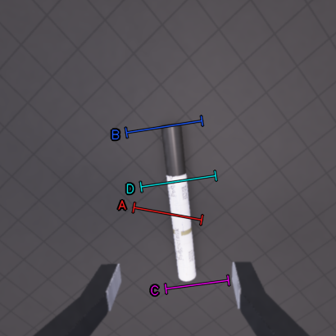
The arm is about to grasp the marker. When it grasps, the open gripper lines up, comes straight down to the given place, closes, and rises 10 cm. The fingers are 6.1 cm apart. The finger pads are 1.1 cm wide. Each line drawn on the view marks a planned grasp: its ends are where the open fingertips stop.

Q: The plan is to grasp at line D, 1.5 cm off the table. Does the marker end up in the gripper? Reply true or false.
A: false
